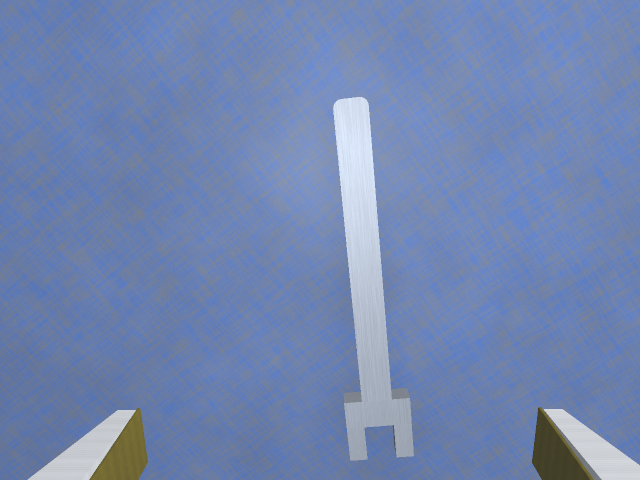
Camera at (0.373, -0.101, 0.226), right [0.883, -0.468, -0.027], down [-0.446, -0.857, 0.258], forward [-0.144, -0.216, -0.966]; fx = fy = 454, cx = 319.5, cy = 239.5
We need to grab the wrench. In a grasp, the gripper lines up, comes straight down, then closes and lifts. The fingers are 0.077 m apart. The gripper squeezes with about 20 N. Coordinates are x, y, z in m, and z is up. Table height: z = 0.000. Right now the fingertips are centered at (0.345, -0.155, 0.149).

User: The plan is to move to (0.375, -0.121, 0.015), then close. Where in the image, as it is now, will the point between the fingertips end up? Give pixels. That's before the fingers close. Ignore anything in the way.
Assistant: (358, 156)

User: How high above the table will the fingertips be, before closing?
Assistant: 0.015 m

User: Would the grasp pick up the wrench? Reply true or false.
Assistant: false

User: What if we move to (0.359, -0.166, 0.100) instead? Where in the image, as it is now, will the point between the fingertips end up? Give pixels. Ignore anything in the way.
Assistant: (391, 338)

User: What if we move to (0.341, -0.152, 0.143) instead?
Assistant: (311, 410)

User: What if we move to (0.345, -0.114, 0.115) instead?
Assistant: (259, 218)

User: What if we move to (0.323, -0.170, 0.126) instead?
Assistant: (287, 450)

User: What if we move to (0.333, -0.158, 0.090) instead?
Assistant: (306, 335)

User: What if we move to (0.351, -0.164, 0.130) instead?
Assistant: (373, 402)
